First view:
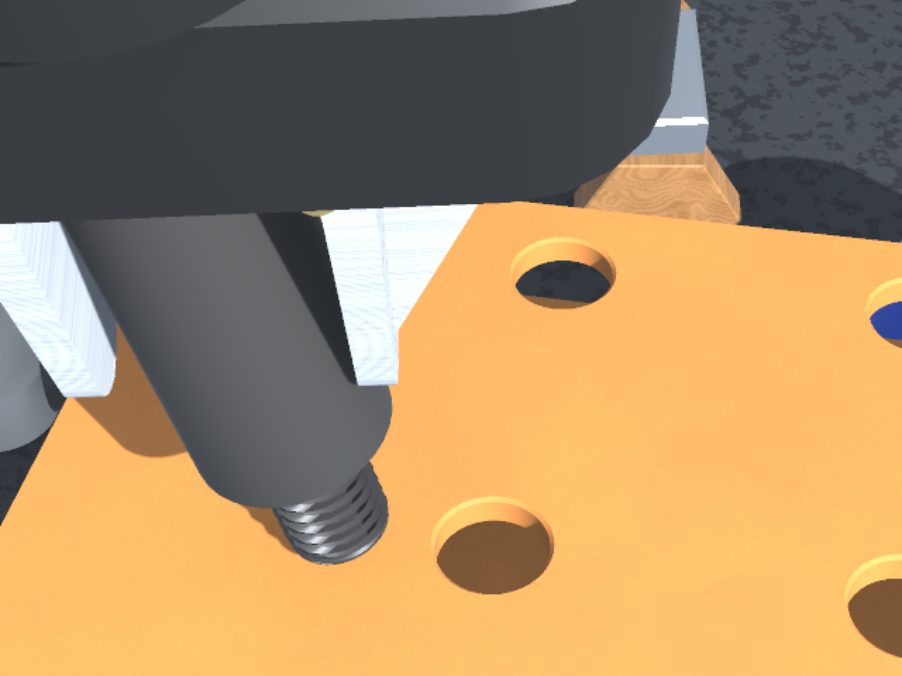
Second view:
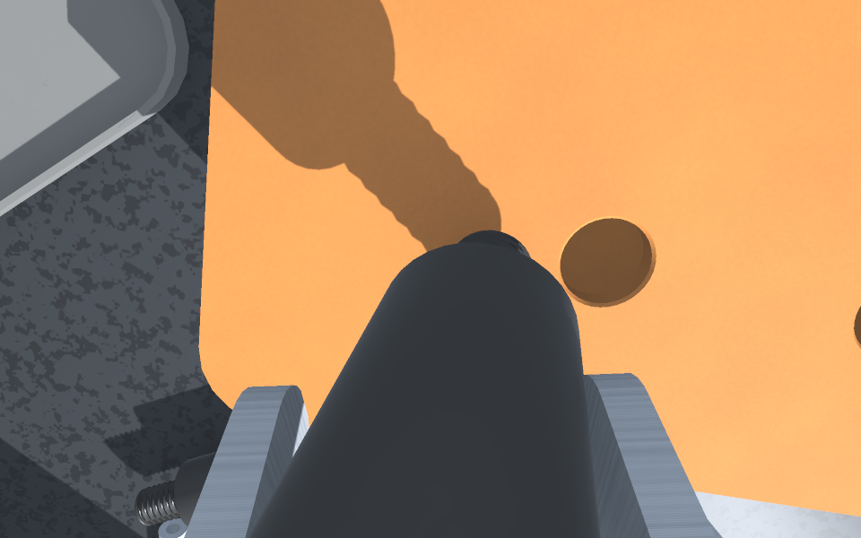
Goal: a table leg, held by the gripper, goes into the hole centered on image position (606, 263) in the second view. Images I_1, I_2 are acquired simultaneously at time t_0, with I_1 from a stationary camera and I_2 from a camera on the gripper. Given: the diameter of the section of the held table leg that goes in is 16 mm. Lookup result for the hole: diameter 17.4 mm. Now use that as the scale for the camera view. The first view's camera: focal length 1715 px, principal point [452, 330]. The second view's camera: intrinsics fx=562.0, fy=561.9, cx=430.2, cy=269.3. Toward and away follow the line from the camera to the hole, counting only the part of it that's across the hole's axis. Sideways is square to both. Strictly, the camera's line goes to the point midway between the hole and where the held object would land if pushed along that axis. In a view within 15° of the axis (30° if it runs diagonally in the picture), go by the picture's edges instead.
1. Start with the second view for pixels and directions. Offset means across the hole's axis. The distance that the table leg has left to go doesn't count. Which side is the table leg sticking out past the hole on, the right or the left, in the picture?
left

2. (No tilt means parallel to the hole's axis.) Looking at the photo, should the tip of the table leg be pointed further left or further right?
It should be pointed further left.

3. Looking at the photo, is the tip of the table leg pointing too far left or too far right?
It's pointing too far right.

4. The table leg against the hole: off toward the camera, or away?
toward the camera

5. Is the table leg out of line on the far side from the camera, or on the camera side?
On the camera side, 11.9 mm.
